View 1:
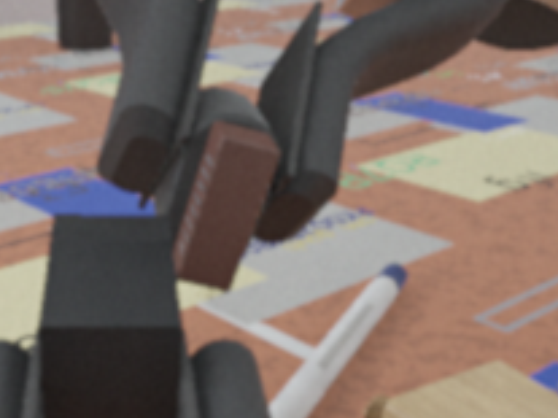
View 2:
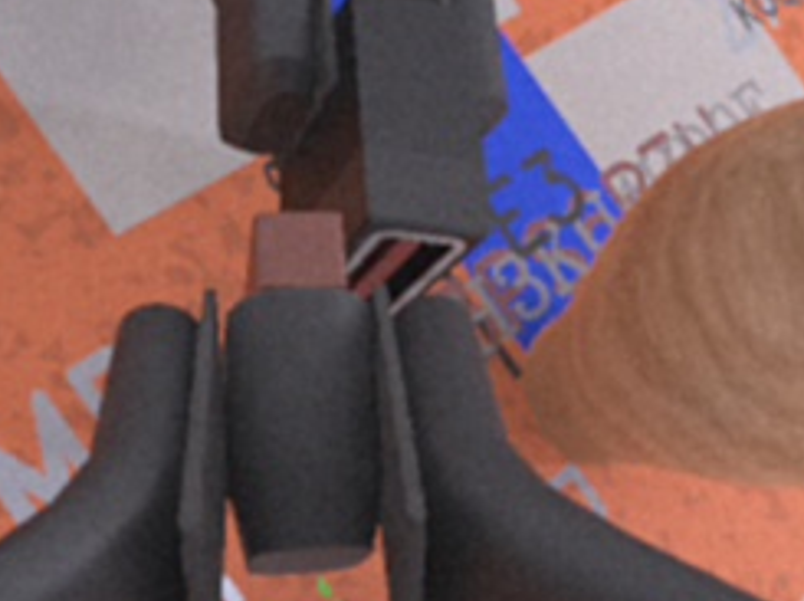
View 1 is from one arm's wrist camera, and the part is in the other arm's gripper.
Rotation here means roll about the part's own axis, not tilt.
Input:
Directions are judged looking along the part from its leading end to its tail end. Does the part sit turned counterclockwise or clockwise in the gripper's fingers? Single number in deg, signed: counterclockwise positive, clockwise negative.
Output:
+6

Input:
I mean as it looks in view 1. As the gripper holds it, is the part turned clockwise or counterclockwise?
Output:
Counterclockwise

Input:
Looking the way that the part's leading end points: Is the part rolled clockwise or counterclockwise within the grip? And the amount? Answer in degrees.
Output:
Clockwise, 6 degrees
